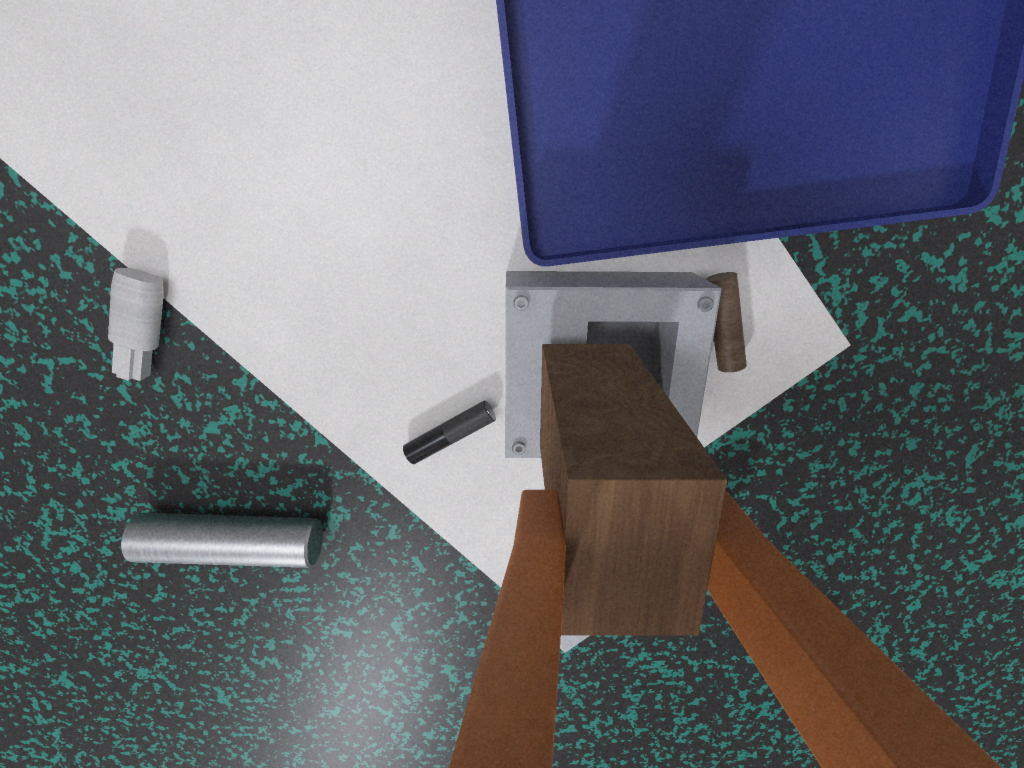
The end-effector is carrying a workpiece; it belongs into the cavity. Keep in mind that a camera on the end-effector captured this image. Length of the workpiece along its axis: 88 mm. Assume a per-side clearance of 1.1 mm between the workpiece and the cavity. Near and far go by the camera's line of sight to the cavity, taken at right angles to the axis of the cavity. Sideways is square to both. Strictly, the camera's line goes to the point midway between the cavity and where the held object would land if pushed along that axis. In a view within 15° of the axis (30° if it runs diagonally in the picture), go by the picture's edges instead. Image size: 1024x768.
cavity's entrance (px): (628, 376)
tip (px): (582, 396)
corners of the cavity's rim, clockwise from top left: (587, 321), (679, 321), (664, 427), (581, 426)
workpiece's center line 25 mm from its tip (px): (593, 427)
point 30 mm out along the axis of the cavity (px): (647, 410)
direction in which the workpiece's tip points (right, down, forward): [0.00, -0.37, 0.93]
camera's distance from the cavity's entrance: 19.8 cm
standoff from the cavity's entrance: 8 mm
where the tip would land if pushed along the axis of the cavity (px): (580, 388)

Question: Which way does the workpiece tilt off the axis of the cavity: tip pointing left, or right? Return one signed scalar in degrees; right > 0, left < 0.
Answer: -0.2

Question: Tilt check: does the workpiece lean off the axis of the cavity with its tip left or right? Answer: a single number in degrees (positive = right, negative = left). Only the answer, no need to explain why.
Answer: -0.2
